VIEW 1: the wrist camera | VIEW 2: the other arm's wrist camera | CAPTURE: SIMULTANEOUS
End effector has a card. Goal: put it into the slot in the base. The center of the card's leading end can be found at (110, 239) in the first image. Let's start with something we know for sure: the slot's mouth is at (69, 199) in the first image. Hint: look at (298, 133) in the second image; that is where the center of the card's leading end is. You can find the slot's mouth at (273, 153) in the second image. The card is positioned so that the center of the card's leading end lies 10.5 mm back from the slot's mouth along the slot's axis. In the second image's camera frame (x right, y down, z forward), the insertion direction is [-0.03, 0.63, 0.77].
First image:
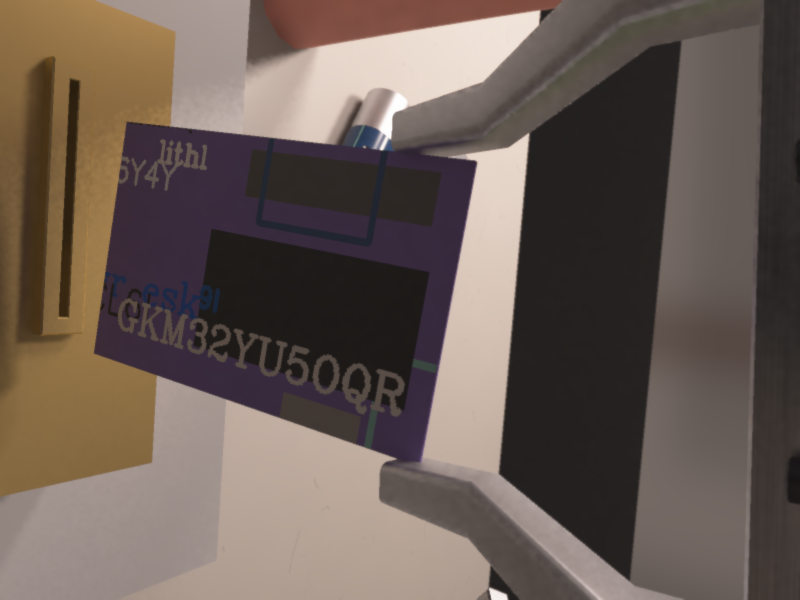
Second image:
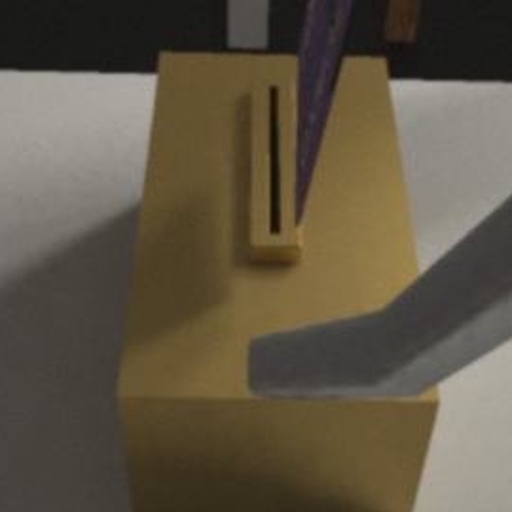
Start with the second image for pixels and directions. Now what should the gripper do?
Swing the card's rear end 8.1 degrees left and 6.1 degrees away from the camera, pivoting on its leading end. Shift the card 4.9 mm left and 8.3 mm away from the camera. Then push it straight in.

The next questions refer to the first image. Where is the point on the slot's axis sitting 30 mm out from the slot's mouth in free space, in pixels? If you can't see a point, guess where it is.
(146, 199)

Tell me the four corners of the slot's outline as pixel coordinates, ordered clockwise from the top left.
(70, 79), (79, 82), (68, 316), (59, 316)

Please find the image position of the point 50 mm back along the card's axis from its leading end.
(283, 278)

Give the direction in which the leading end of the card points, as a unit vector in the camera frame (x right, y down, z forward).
[-0.87, -0.20, 0.45]

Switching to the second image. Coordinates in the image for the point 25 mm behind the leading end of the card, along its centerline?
(324, 22)

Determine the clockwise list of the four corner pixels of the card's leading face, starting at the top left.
(297, 55), (301, 56), (299, 222), (294, 221)

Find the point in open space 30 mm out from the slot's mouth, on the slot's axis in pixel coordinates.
(279, 18)

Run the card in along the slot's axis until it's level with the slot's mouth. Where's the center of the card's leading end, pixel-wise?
(295, 177)

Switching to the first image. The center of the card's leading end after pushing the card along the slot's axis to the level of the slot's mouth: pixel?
(86, 237)
